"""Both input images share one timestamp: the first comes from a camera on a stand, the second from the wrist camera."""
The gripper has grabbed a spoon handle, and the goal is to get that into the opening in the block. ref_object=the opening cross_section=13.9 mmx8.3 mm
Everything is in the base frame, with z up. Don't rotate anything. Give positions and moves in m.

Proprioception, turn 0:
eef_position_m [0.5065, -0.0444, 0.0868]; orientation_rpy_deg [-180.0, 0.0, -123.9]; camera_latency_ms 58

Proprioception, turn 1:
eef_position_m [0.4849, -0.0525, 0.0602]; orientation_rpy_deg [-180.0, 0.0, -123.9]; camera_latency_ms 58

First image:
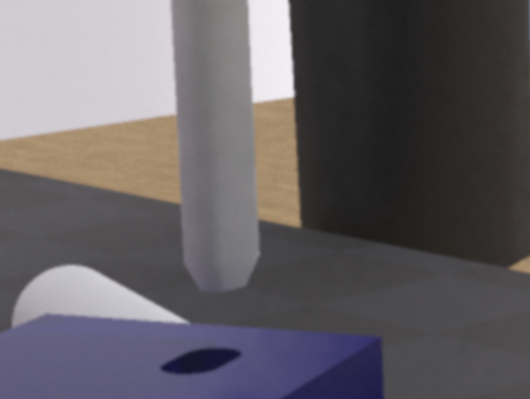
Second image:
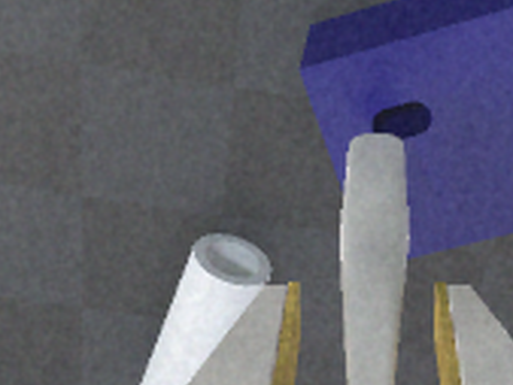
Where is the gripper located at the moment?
[0.4849, -0.0525, 0.0602]
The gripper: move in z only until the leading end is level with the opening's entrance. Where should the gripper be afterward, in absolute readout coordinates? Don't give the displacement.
[0.4849, -0.0525, 0.0514]
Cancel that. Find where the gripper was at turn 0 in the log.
[0.5065, -0.0444, 0.0868]
